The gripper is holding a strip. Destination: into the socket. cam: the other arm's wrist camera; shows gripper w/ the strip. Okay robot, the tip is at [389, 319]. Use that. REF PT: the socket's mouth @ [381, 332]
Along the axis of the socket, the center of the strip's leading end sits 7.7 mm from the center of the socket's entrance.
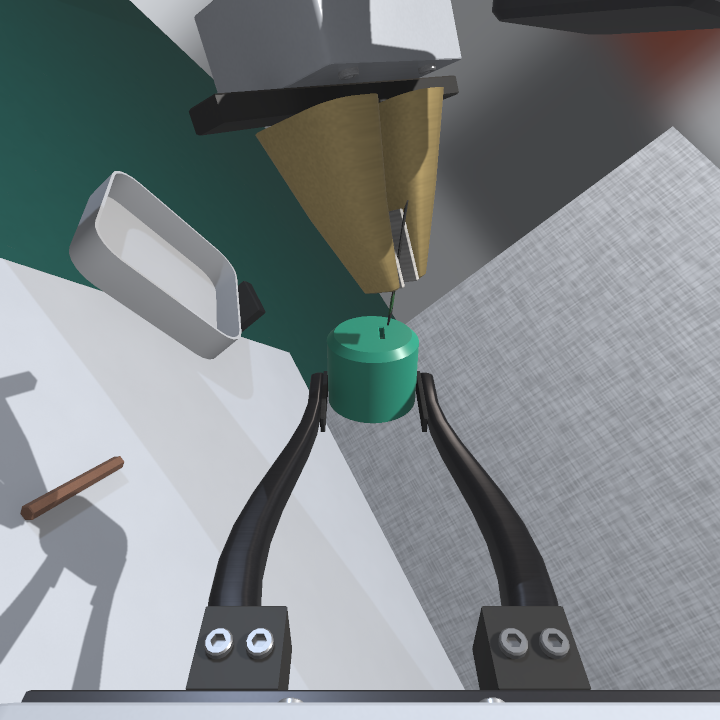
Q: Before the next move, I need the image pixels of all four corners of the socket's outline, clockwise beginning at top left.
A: [378, 327], [383, 327], [384, 338], [379, 338]
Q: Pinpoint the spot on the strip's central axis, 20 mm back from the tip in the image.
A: [397, 262]
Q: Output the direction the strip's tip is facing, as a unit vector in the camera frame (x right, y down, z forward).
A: [-0.09, 0.83, 0.55]
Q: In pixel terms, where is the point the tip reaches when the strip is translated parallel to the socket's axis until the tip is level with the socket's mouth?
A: [388, 340]
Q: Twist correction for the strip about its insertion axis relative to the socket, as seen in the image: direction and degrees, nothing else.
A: counterclockwise 11°
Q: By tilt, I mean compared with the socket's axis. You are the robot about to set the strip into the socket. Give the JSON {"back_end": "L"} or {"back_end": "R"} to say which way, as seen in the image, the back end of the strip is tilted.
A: {"back_end": "R"}
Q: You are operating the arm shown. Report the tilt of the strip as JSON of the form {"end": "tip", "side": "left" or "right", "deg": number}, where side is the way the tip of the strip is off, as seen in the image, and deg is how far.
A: {"end": "tip", "side": "left", "deg": 5}
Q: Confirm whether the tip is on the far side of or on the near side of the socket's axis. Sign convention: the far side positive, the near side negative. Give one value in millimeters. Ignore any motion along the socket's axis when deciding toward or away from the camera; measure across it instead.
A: -5.7
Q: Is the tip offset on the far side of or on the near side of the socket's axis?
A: Near side
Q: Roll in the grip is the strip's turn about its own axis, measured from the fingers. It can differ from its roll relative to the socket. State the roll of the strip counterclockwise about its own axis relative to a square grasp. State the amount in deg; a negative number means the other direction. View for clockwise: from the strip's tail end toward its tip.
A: 29
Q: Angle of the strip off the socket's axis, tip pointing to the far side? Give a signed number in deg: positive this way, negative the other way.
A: 3
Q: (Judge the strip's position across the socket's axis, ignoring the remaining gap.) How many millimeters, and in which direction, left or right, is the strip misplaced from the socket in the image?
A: 2.5 mm, right
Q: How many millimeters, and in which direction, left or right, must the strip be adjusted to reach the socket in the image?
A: 2.5 mm, left
